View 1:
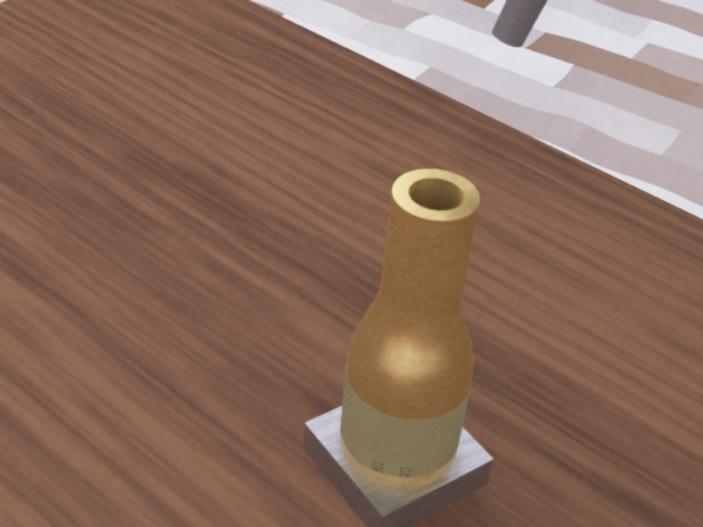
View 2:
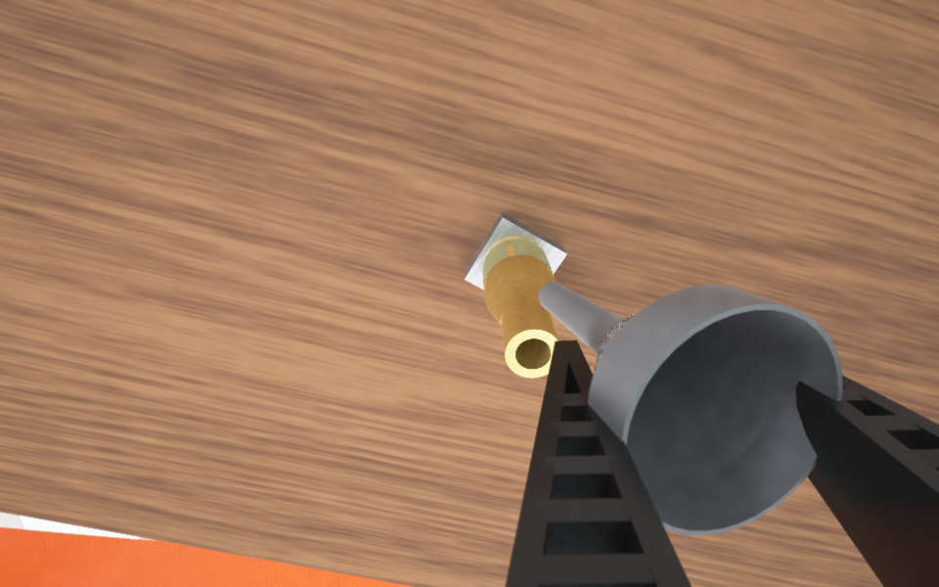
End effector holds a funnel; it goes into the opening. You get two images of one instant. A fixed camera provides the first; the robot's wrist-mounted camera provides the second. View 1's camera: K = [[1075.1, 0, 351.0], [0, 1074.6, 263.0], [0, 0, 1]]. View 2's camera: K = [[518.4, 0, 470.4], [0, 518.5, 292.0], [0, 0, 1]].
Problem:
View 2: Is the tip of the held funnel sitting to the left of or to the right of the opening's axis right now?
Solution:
right
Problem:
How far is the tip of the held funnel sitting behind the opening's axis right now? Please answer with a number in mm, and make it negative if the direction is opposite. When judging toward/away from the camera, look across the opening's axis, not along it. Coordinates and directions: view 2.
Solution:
-30.0
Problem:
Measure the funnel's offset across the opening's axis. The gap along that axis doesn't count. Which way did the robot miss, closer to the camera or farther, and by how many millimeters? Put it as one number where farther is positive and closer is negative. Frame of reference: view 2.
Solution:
-30.0 mm
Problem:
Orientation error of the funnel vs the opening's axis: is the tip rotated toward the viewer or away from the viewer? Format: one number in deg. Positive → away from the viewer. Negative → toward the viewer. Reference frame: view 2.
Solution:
4
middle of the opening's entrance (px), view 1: [436, 193]
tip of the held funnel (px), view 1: [507, 37]
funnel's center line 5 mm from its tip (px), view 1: [517, 17]
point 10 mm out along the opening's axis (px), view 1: [442, 153]
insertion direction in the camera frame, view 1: [-0.07, 0.77, 0.63]
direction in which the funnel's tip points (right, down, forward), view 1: [-0.35, 0.73, 0.58]
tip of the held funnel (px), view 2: [551, 295]
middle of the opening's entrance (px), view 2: [533, 354]
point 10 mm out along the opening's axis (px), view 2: [536, 371]
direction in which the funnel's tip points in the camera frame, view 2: [-0.25, -0.27, 0.93]
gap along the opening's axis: 22.3 mm
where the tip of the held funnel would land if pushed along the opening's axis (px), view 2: [541, 264]
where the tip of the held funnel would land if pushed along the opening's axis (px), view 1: [491, 126]
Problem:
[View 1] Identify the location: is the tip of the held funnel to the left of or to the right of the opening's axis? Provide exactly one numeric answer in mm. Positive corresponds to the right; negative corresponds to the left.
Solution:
9.3
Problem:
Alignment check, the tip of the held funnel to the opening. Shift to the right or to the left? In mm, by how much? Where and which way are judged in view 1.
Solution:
left, 9.3 mm
